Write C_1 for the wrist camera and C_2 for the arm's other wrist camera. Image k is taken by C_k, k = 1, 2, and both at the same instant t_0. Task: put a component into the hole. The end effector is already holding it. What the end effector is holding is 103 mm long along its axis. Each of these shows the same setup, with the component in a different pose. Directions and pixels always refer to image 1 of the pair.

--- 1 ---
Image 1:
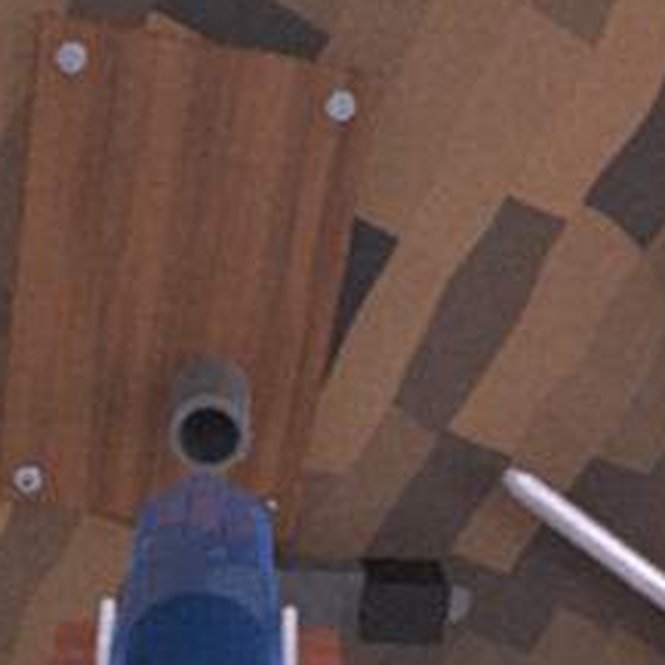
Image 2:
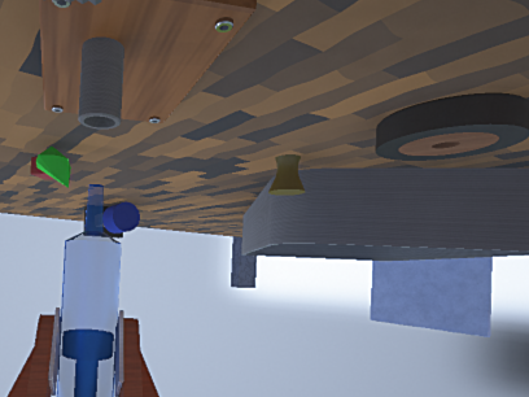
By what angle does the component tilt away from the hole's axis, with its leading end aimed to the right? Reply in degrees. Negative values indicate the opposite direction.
0
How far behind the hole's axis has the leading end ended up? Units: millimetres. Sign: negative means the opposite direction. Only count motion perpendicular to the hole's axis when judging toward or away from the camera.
0.0
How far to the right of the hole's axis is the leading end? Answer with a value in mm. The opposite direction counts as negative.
0.0

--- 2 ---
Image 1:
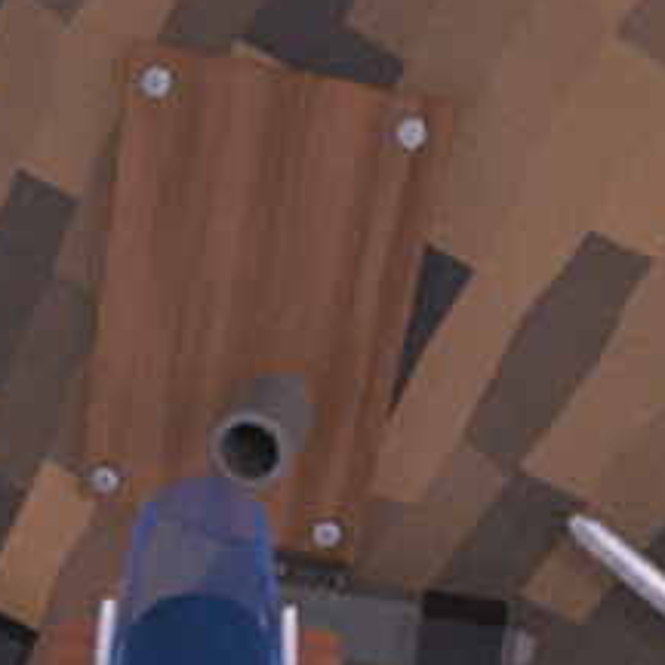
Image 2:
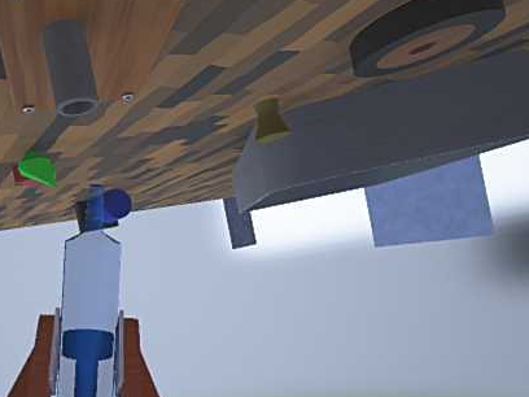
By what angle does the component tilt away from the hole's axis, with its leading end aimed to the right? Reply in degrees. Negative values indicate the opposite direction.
-14
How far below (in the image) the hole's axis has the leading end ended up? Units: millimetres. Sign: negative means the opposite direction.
-2.9
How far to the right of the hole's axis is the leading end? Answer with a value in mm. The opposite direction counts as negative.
-0.7

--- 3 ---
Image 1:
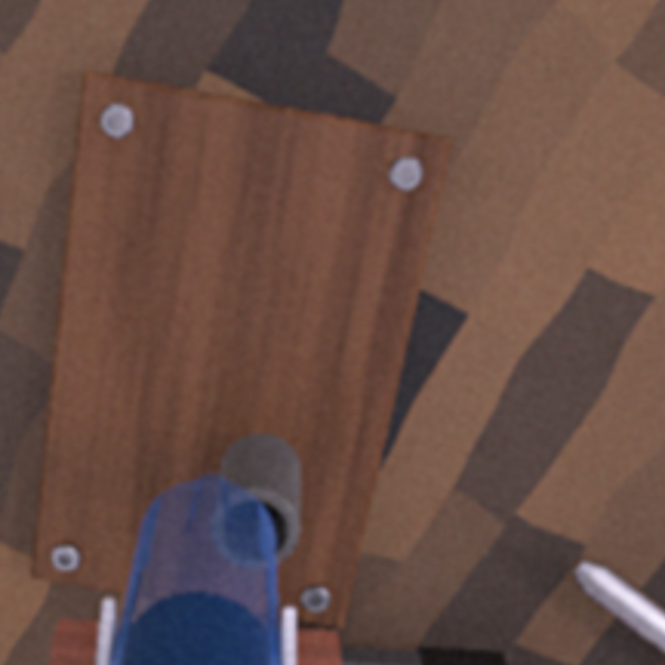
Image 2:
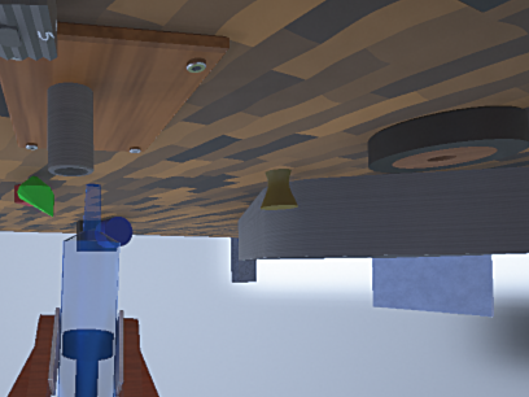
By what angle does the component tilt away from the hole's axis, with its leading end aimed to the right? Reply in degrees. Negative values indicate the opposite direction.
-3
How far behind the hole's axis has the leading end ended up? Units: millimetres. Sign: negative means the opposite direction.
-6.4
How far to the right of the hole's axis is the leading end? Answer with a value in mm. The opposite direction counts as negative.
-6.5

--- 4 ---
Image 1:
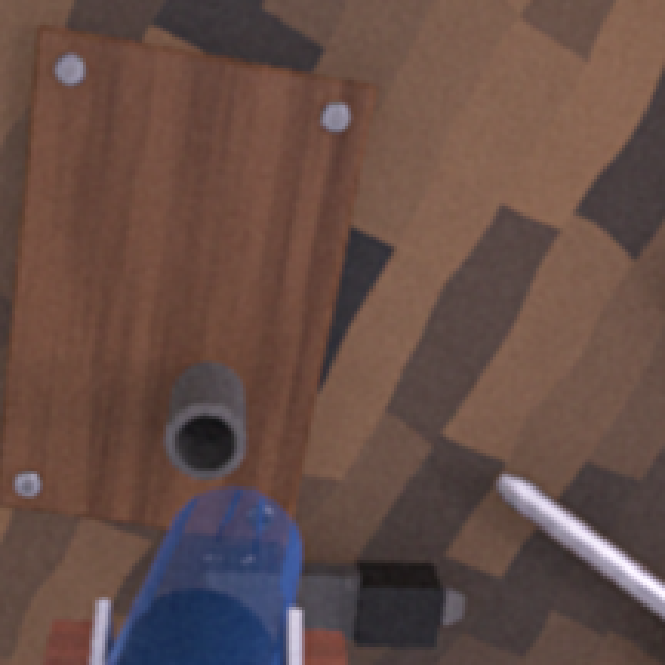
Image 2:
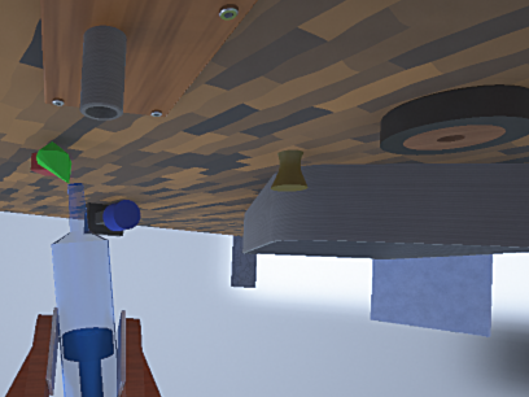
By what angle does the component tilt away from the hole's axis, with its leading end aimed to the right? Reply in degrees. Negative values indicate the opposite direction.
7
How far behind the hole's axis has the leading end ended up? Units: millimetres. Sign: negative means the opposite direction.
0.3
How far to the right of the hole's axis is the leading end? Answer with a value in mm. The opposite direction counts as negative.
6.1
